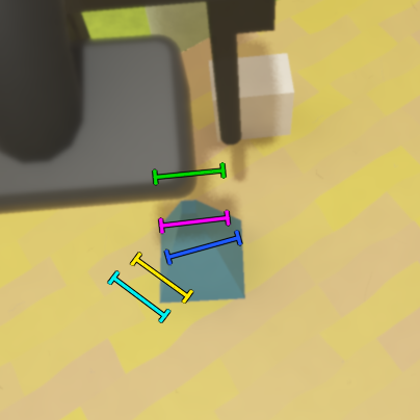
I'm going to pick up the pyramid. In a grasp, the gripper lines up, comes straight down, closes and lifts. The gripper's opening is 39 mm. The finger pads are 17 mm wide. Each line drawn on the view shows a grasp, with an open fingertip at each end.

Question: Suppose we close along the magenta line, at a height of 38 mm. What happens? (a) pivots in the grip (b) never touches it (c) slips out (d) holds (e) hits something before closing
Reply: d
